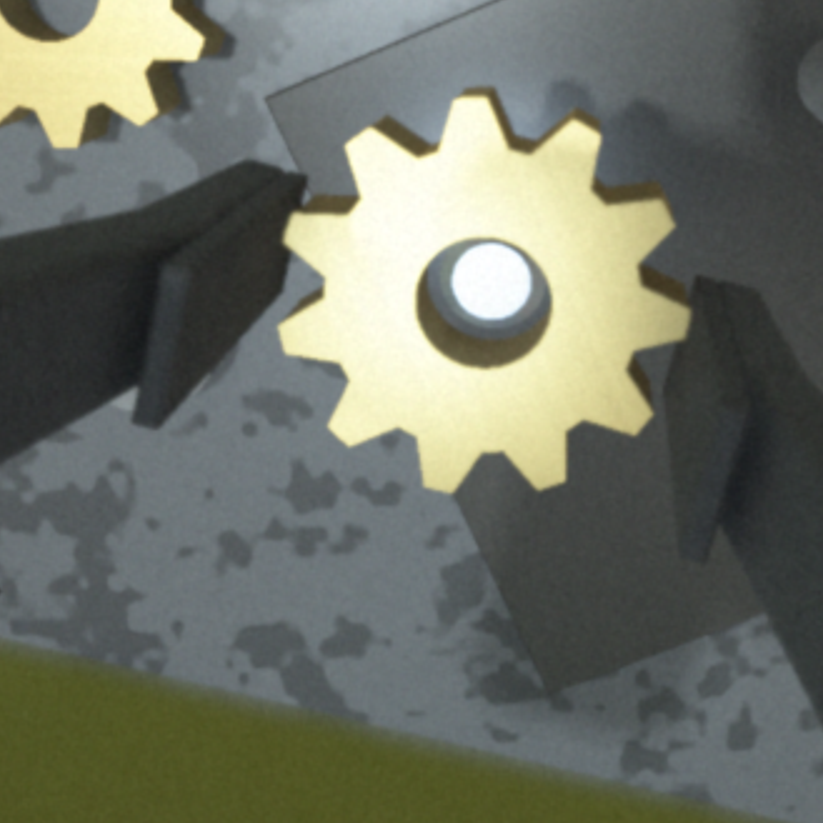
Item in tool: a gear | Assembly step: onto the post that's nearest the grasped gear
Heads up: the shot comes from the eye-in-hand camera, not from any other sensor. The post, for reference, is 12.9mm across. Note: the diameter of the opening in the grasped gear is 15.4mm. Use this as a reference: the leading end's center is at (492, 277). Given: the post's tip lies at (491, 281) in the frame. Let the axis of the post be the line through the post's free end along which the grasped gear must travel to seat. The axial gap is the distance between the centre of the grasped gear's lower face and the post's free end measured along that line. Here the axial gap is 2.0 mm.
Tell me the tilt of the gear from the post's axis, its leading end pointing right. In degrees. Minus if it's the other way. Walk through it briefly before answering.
Leading end at (492, 277)
10 mm back along its center line: (483, 303)
If it were straight, that would be at (483, 303)
The difference has a component of 0.3 px right
At about 9.11 px/mm, that's 0.3 / 9.11 = 0.0 mm
Its back end leans asin(0.0 / 10) = 0° that way
So: 0
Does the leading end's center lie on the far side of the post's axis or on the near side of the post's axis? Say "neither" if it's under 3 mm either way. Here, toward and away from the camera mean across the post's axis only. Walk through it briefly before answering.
Leading end at (492, 277), post at (491, 281)
Gap along the axis ≈ 2.0 mm
Pushed straight on, it lands at (493, 272)
Its miss has a component of 9.4 px to the near side
Scale that way ≈ 8.03 px/mm
Offset = 9.4 / 8.03 = 1.2 mm
So: neither
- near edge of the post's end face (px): (503, 247)
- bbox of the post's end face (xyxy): [454, 245, 529, 318]
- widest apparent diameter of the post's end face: 76 px
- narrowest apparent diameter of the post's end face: 72 px
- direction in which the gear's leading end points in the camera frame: [0.00, -0.19, 0.98]
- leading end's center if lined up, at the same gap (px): (490, 286)
